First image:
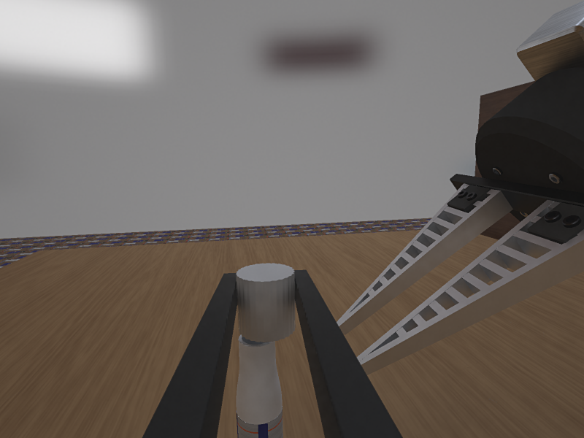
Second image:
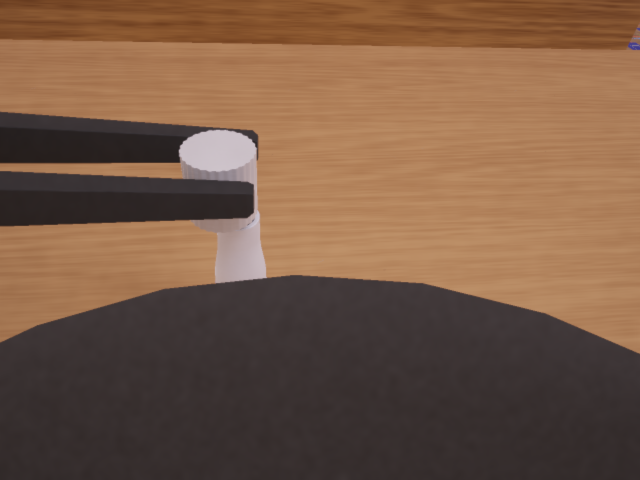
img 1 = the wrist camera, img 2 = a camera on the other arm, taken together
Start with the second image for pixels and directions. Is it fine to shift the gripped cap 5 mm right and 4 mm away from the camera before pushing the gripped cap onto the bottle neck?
Yes. It's already straight, so go ahead.
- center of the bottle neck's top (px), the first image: (256, 336)
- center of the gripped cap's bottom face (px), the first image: (267, 327)
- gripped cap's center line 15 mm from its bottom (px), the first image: (266, 290)
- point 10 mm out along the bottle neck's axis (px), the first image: (255, 313)
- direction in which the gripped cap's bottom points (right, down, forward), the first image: [0.02, 0.99, 0.17]
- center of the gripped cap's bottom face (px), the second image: (222, 210)
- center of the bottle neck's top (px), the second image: (237, 215)
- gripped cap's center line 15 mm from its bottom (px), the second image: (219, 171)
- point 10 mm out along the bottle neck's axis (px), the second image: (236, 191)
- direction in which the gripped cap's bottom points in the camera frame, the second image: [-0.06, 0.73, 0.68]
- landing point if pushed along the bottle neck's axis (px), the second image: (224, 223)
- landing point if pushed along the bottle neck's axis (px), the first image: (267, 341)

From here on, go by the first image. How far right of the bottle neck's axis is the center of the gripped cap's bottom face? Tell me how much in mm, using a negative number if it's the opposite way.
4

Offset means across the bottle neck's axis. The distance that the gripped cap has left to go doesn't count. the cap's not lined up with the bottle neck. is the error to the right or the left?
to the right
